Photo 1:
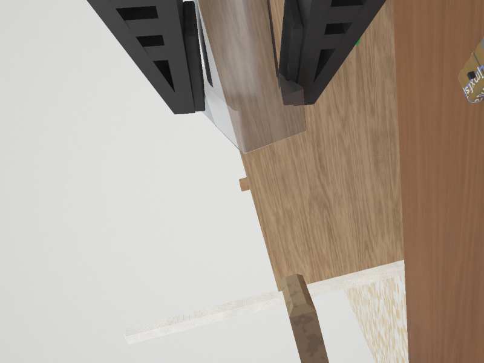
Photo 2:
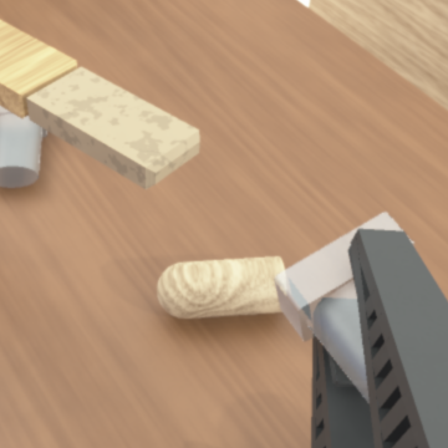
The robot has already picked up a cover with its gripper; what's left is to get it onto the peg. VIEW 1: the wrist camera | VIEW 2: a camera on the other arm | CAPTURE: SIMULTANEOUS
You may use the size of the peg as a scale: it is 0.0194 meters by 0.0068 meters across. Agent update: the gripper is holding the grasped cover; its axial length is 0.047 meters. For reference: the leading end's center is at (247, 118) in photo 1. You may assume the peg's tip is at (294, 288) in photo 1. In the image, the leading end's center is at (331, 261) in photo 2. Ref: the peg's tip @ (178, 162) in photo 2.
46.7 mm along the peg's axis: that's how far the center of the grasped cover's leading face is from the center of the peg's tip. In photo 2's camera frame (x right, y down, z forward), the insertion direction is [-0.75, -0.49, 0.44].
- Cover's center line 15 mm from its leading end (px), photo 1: (237, 54)
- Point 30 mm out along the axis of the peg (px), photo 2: (278, 219)
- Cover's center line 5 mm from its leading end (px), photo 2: (345, 278)
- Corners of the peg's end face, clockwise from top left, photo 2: (155, 172), (199, 141), (199, 152), (155, 183)
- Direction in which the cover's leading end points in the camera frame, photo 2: [-0.46, -0.71, 0.53]
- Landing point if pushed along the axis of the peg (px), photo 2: (167, 167)
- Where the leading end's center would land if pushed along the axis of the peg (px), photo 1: (294, 296)
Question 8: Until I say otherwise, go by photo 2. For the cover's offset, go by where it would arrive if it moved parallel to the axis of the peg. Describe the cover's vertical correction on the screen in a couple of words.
Move it up
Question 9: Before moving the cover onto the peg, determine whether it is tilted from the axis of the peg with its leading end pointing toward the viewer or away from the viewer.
Away
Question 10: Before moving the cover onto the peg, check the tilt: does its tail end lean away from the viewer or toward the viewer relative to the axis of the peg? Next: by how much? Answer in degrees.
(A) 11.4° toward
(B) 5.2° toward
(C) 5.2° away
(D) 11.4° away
A
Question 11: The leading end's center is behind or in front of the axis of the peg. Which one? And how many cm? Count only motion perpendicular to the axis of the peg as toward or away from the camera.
In front, 0.31 cm
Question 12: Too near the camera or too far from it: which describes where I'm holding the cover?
Too near the camera.
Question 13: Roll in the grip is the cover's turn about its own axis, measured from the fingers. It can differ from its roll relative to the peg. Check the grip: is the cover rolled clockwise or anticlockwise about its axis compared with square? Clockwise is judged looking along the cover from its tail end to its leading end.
Anticlockwise
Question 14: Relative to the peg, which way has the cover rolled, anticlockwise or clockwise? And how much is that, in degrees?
Anticlockwise, 18.4°
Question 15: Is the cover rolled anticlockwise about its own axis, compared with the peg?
Yes
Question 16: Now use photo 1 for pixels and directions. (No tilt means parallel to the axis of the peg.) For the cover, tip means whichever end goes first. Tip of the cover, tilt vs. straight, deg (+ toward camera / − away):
-21.2°
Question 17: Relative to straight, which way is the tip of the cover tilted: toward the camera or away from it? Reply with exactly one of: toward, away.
away
